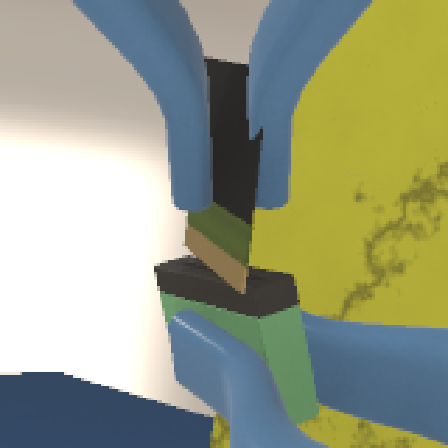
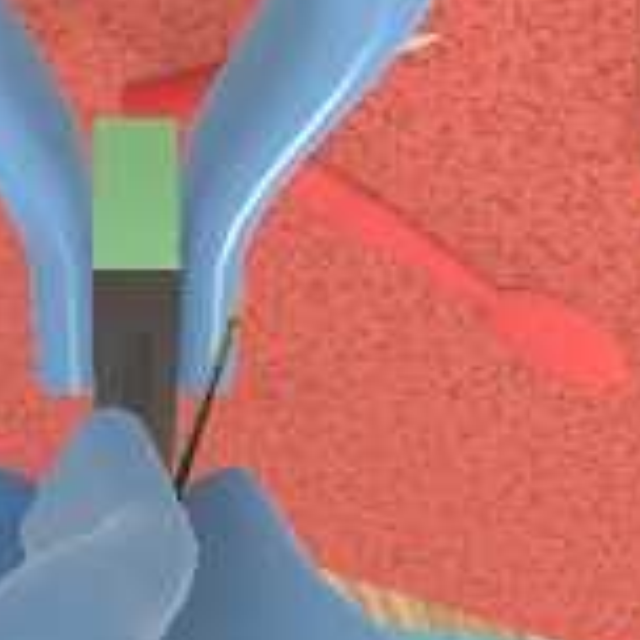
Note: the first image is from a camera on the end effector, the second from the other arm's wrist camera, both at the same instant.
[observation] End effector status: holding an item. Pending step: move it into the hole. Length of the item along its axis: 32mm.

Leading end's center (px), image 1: (211, 267)
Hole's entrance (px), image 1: (217, 269)
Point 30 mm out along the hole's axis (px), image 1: (180, 92)
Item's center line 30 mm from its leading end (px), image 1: (232, 74)
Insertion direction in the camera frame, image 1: [0.21, 0.95, 0.22]
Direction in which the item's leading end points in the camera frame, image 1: [-0.10, 0.96, 0.26]
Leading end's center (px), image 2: (204, 395)
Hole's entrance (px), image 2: (135, 427)
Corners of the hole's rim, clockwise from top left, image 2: (125, 336), (147, 336), (143, 503), (125, 503)
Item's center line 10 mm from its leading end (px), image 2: (178, 477)
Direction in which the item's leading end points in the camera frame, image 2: [0.25, -0.74, 0.63]
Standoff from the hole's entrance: 3 mm
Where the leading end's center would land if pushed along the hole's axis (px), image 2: (203, 367)
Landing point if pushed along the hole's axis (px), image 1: (215, 286)

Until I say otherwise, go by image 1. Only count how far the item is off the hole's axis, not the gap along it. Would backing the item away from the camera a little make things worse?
No

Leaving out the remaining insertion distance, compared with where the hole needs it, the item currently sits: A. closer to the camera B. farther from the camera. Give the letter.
A

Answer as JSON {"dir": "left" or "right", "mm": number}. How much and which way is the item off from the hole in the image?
{"dir": "left", "mm": 1}

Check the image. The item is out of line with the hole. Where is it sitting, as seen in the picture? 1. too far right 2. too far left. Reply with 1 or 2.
2

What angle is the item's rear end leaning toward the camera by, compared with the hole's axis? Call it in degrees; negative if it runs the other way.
+2.5

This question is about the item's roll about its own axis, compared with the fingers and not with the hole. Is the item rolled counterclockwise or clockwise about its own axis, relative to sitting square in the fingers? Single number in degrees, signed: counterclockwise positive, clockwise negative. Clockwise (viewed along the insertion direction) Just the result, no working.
+19.4

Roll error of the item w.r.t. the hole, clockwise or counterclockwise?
Clockwise

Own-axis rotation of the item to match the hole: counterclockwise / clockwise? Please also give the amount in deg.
Counterclockwise, 10.7°

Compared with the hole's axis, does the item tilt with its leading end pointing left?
Yes

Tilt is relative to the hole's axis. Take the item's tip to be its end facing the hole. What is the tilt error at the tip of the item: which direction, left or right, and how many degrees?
Left, 17.7°
